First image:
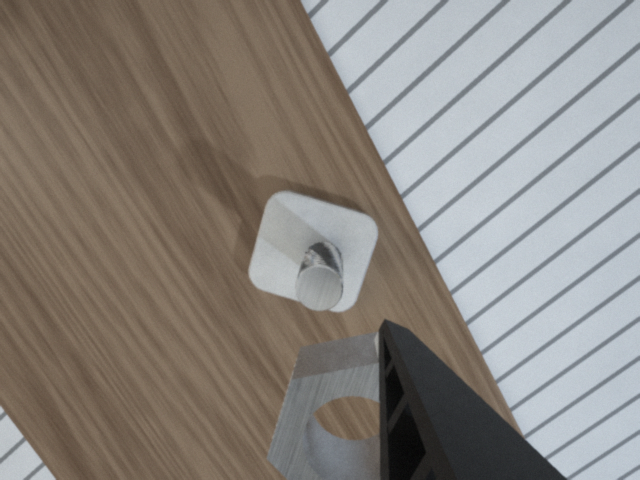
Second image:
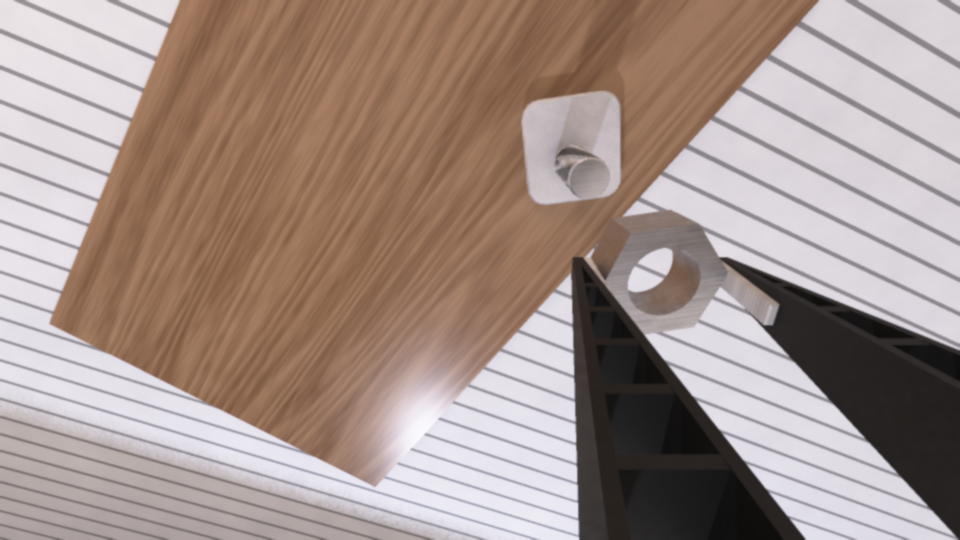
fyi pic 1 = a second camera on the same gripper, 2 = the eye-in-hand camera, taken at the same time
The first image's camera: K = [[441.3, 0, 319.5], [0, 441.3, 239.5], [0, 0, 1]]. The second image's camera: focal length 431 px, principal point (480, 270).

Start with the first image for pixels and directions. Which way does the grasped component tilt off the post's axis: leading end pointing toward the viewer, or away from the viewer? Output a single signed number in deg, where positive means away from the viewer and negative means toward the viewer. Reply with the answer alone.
3

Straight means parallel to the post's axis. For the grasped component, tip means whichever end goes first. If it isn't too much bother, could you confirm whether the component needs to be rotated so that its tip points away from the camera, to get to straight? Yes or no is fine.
No

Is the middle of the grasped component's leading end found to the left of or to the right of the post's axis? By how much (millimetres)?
Right, 11.6 mm

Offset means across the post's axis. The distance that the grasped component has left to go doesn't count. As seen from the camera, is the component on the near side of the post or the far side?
far

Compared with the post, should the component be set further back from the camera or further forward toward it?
Further forward

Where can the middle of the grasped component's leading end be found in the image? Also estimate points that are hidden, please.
(353, 400)

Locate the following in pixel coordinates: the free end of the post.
(319, 289)

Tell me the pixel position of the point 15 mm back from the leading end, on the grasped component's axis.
(353, 437)

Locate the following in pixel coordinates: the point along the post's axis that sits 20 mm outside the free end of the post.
(316, 307)

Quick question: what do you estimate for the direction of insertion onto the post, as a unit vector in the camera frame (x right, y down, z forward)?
[0.04, -0.21, 0.98]

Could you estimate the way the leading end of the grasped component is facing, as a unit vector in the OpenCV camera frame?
[0.07, -0.15, 0.99]

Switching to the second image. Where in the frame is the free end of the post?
(589, 178)

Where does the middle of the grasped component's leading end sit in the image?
(640, 262)

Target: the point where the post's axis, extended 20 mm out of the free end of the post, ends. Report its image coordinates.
(600, 188)

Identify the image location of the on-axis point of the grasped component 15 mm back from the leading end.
(661, 279)

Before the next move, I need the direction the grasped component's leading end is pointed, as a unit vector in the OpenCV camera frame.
[-0.05, -0.36, 0.93]

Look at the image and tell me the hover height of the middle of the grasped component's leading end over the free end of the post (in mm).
71.0 mm

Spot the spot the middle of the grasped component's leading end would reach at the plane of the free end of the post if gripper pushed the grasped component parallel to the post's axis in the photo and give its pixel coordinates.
(589, 204)

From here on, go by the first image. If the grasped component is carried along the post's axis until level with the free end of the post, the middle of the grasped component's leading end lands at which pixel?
(347, 299)

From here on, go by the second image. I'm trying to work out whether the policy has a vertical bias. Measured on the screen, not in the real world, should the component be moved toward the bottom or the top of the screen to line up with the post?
Top

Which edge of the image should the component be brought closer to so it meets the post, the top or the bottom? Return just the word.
top
